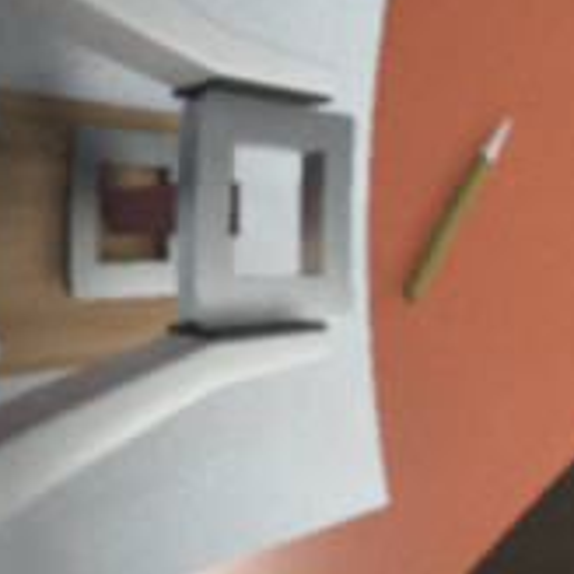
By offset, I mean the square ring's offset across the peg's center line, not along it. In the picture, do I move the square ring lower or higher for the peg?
Move it higher in the picture.
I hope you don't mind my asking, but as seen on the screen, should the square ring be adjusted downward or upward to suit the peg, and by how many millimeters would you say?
Upward, 1.1 mm
